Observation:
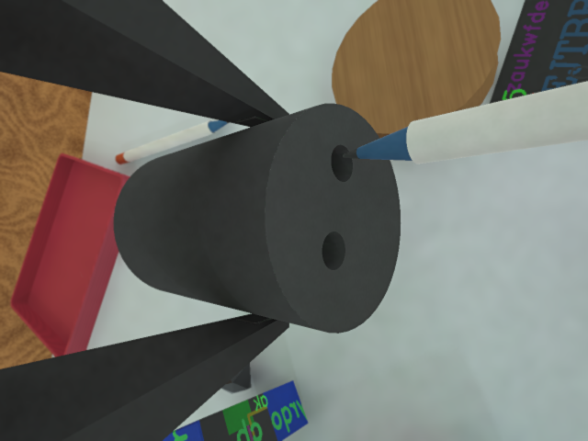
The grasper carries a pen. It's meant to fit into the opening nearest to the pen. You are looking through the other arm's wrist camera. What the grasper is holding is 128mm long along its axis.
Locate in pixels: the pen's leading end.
[343, 156]
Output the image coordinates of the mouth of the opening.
[342, 163]
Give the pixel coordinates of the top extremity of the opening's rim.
[339, 144]
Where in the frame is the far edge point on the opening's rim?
[352, 161]
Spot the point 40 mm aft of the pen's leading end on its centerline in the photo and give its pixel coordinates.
[533, 121]
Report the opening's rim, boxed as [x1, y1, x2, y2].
[331, 144, 352, 181]
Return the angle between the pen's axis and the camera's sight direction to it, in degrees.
56 deg
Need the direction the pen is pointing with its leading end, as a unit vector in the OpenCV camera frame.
[-0.73, 0.02, 0.69]
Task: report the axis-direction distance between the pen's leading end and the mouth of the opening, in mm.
1 mm
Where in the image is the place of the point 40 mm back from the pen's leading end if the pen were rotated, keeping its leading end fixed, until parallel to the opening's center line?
[533, 121]
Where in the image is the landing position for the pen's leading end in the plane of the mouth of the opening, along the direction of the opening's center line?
[339, 156]
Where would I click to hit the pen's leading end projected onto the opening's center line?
[346, 162]
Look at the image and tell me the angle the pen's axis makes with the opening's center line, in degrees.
0 deg
